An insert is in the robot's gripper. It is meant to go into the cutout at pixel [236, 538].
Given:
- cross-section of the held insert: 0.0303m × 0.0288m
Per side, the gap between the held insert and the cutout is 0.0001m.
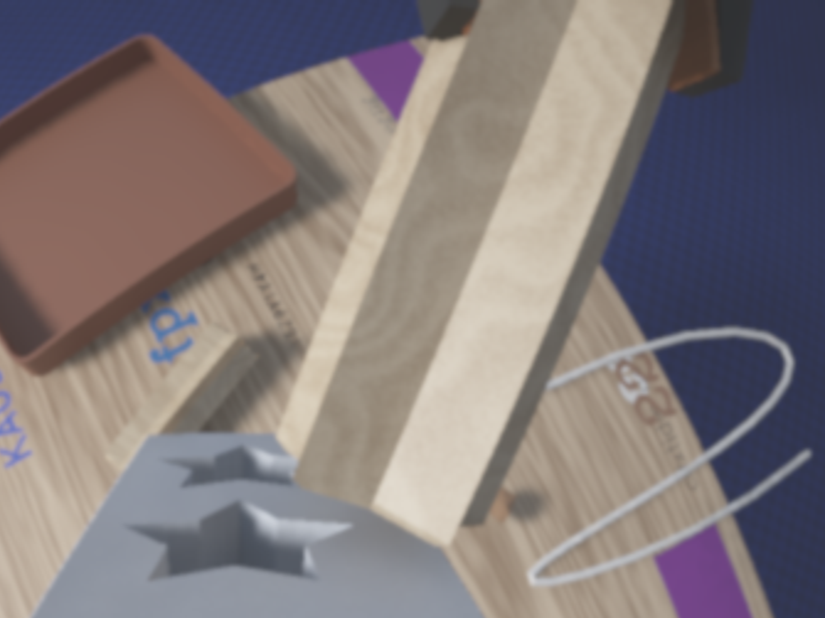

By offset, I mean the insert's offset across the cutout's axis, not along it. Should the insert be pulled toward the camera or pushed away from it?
pulled
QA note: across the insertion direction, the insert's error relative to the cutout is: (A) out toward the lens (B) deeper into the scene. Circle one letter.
B
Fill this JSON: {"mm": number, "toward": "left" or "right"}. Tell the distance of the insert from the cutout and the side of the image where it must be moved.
{"mm": 17.3, "toward": "left"}
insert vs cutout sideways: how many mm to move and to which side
17.3 mm, left
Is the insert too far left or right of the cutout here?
right
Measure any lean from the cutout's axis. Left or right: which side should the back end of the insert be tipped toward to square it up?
Left
